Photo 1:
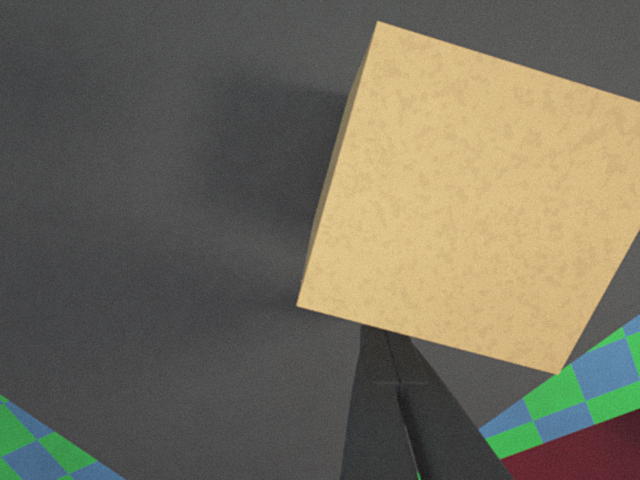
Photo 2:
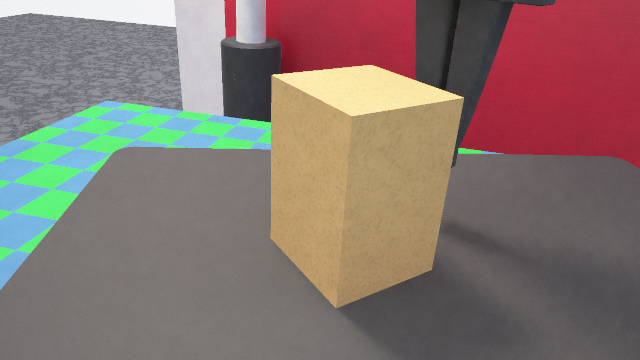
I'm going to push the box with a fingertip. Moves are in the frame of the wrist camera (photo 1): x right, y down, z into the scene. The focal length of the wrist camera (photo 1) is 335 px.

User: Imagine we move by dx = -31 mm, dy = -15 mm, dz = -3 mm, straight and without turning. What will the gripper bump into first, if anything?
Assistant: Nothing

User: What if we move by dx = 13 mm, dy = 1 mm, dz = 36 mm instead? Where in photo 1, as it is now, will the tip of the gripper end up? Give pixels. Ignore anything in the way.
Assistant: [393, 323]

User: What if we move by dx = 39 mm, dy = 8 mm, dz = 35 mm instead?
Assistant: [440, 337]
